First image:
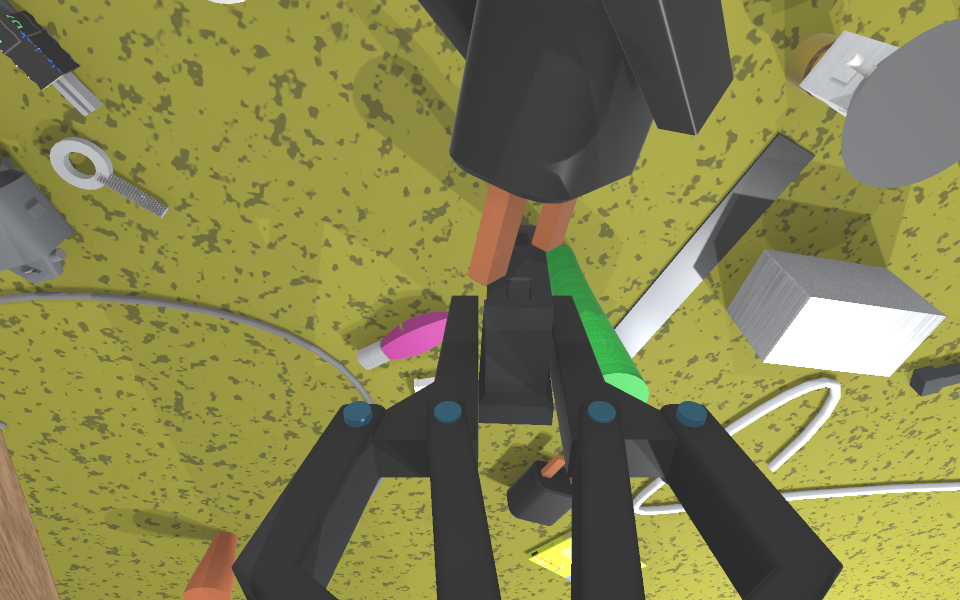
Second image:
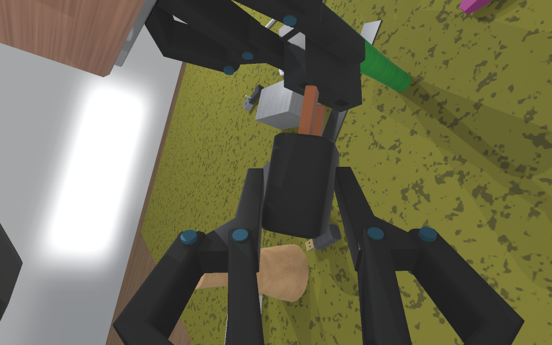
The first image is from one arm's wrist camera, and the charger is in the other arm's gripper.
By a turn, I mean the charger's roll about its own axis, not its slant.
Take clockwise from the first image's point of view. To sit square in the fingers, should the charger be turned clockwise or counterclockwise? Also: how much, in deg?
clockwise, 15 deg
